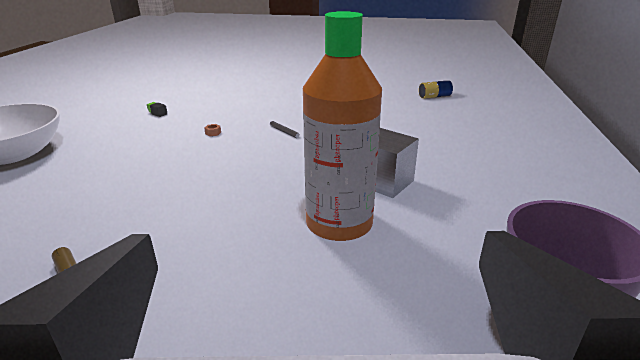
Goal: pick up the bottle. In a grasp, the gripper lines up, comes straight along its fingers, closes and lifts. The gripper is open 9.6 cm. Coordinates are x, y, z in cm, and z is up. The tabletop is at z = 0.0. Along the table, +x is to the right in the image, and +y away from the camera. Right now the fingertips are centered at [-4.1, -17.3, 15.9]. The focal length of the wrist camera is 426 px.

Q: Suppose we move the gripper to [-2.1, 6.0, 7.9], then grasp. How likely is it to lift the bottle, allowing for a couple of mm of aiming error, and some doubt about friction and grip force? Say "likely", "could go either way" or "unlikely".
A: likely

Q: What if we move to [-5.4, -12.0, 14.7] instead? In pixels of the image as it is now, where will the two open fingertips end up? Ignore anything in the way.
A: [171, 191] and [402, 189]

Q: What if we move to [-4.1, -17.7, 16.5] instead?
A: [145, 244] and [490, 241]

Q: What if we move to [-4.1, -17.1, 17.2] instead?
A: [147, 209] and [488, 206]

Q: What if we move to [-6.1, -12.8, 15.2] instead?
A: [144, 192] and [388, 190]

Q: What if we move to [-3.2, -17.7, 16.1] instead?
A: [178, 255] and [519, 252]

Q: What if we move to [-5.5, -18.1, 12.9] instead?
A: [118, 342] and [425, 339]
